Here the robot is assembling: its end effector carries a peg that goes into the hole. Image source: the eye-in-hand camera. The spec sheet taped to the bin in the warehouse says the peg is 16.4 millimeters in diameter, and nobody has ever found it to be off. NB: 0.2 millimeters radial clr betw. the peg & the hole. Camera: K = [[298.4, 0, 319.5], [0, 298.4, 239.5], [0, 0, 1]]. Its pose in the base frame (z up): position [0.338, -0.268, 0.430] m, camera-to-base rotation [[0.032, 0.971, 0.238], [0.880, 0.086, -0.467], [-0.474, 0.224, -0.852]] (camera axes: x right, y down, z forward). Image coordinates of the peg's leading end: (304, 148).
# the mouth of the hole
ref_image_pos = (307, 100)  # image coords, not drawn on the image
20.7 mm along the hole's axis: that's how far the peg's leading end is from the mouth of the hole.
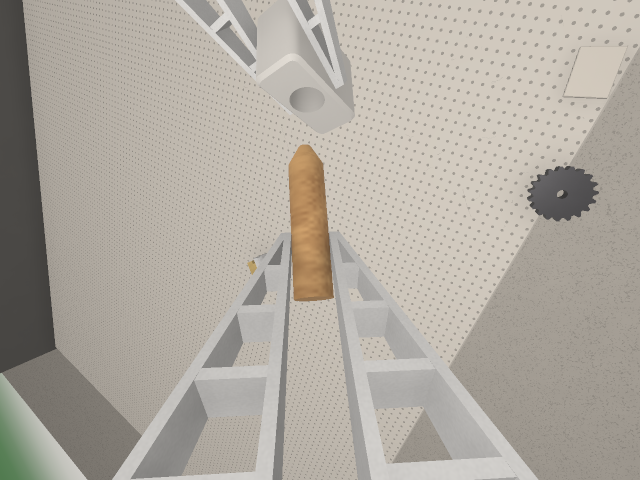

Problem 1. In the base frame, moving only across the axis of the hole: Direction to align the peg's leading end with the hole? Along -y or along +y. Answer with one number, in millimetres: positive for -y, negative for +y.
-5.0
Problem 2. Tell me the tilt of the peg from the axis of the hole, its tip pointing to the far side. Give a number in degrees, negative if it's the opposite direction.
1
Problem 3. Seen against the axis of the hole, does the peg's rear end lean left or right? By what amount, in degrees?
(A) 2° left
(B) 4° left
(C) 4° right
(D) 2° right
D
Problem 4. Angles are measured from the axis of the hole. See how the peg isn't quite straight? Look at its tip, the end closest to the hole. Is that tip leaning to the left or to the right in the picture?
Left
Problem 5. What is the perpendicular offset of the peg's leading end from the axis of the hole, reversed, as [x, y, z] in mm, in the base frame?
[-3.8, 5.0, 4.8]
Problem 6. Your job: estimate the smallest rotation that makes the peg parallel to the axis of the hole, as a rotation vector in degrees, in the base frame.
[1, 0, -2]
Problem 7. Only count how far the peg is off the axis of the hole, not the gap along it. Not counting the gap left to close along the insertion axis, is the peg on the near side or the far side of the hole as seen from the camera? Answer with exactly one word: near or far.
far
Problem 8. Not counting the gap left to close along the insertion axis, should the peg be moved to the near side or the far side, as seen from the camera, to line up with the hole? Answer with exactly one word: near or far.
near
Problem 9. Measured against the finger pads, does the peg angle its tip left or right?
Left
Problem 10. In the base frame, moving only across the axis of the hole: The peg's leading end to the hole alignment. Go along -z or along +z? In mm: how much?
4.8 mm +z
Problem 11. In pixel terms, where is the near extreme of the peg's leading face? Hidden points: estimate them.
(304, 144)
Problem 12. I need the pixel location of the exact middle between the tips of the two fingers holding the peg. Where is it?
(310, 238)
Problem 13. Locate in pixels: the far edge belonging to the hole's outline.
(307, 112)
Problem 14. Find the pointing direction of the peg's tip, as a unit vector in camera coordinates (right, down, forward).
[-0.07, -0.95, 0.29]
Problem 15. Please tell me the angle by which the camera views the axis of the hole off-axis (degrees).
49
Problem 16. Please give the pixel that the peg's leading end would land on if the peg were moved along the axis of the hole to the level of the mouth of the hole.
(303, 111)
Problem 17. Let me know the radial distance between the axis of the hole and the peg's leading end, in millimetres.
7.9
